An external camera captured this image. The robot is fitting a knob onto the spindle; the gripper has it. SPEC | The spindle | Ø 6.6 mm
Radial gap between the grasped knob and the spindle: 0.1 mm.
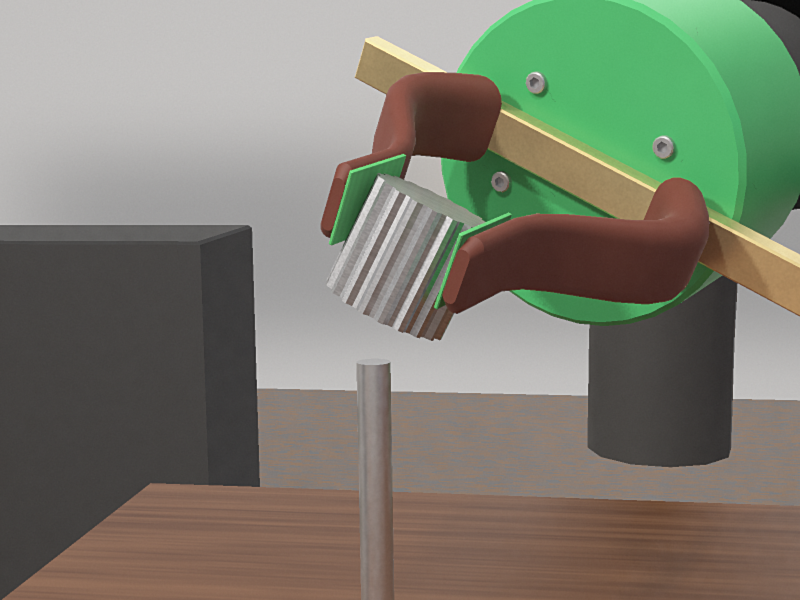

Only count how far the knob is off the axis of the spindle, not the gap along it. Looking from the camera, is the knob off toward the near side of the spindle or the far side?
Far side

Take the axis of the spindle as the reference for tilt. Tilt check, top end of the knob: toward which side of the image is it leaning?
Right

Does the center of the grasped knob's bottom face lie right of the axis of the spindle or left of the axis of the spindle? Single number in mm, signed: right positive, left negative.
2.3

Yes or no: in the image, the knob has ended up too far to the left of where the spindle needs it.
No

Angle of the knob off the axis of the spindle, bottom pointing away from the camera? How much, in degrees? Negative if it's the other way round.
5
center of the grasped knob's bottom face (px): (384, 309)
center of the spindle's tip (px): (373, 361)
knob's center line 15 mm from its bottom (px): (418, 240)
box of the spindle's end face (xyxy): [356, 358, 390, 365]
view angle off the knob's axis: 78°
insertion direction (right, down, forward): [0.01, 0.99, 0.14]
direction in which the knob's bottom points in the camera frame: [-0.43, 0.88, 0.20]
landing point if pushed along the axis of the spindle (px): (385, 357)
